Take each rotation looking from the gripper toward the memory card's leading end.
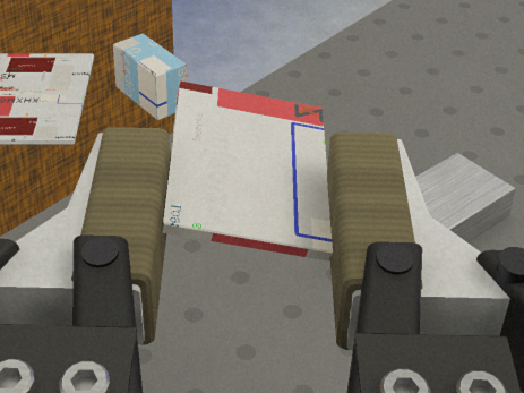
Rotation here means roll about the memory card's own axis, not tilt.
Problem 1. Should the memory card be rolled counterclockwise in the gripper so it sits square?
yes

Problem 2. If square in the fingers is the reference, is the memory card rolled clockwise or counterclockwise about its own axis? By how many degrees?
clockwise, 12°

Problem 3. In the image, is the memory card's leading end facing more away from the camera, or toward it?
away
